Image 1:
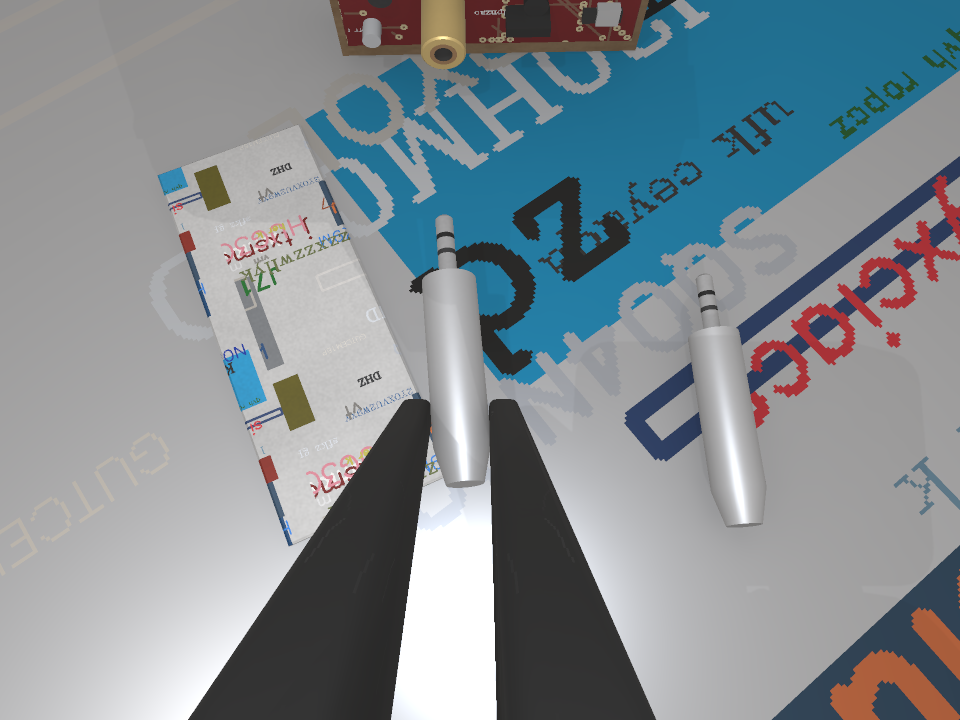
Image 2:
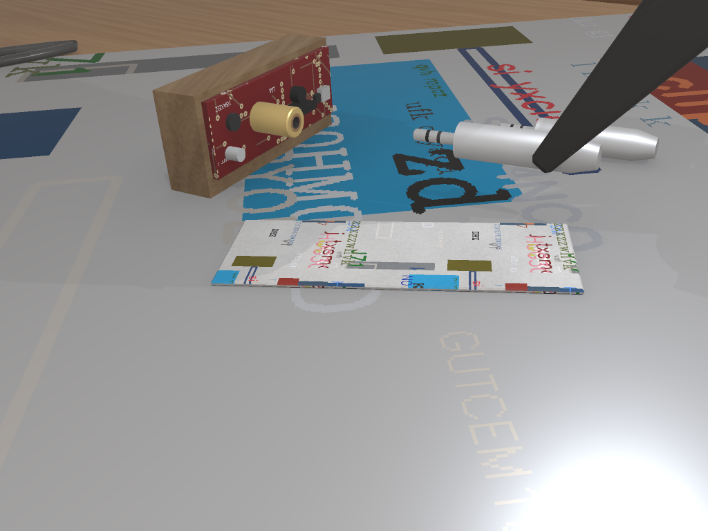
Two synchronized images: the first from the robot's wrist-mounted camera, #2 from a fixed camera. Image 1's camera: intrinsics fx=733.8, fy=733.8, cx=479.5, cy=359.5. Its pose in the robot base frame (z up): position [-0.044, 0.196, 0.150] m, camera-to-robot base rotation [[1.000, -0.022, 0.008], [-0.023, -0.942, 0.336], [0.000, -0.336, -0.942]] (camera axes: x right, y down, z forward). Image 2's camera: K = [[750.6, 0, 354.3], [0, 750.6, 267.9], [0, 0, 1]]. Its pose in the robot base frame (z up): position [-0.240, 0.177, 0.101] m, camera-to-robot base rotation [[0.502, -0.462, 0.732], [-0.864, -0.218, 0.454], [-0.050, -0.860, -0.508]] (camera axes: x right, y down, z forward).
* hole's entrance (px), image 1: (443, 54)
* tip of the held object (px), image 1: (443, 217)
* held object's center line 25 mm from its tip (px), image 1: (453, 333)
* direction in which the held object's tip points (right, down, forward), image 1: [-0.09, -0.94, 0.33]
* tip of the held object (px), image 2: (414, 134)
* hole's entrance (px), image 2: (296, 122)
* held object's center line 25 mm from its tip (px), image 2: (495, 144)
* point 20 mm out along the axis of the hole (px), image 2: (349, 131)
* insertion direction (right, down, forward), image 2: [-0.86, -0.22, 0.45]
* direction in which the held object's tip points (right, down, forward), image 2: [-0.89, -0.19, 0.41]
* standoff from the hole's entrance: 0.0428 m
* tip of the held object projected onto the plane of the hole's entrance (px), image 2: (295, 116)
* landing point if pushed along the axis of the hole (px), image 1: (442, 47)
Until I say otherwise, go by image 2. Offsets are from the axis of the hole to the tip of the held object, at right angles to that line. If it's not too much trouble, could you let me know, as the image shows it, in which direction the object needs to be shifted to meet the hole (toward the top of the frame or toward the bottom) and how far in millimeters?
Toward the bottom of the frame, 2.0 mm
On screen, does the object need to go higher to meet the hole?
No
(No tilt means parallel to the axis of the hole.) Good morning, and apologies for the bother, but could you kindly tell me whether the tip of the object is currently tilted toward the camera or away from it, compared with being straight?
Toward
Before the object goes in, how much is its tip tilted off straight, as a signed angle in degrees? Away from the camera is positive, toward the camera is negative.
-3°
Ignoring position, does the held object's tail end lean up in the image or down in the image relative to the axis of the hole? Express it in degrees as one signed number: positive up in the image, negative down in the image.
+1
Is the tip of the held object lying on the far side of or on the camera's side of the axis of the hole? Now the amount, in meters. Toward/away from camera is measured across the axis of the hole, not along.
0.0010 m to the camera's side
